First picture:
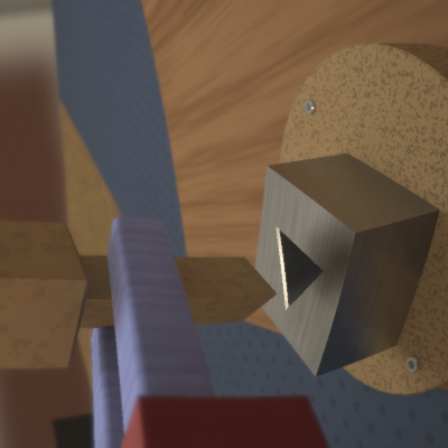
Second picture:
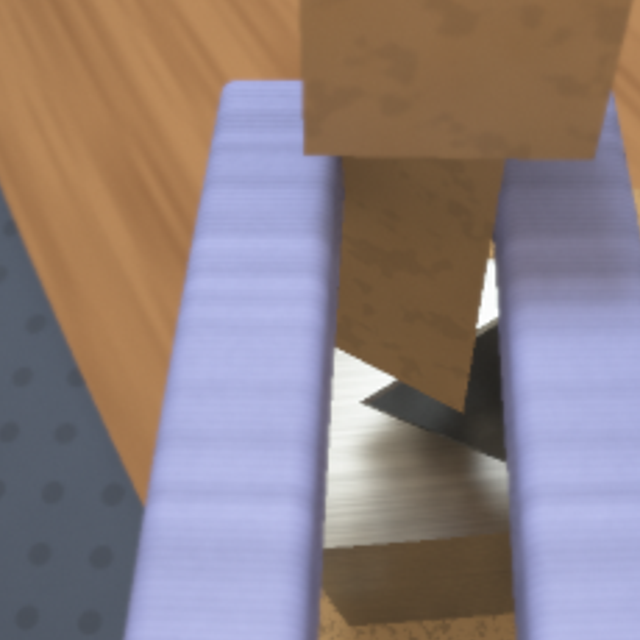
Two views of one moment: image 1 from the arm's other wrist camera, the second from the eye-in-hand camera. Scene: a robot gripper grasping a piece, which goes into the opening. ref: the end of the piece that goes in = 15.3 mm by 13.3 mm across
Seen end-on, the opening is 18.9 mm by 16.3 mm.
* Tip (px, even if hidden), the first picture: [257, 290]
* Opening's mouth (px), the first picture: [294, 269]
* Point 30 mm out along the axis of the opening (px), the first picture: [176, 296]
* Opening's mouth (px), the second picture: [464, 391]
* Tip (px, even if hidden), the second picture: [417, 352]
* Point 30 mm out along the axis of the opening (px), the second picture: [418, 234]
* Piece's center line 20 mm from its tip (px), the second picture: [427, 242]
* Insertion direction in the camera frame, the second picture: [0.17, 0.61, 0.77]
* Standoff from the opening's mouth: 9.5 mm
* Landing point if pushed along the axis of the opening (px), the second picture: [431, 395]
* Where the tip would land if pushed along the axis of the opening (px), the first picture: [291, 282]

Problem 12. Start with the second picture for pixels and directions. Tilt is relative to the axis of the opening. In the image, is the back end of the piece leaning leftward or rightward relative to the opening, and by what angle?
Rightward, 12°

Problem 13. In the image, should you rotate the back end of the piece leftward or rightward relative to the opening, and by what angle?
Leftward, 12°

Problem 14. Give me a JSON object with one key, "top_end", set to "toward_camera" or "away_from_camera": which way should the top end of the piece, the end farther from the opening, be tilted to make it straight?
{"top_end": "away_from_camera"}

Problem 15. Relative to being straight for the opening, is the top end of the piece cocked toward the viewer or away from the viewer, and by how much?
Toward the viewer, 4°

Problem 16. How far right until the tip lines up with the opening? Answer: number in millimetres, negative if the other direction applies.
3.5

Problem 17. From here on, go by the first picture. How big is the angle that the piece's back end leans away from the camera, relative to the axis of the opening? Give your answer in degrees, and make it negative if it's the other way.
-9

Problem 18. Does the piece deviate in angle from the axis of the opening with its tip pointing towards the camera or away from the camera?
Away
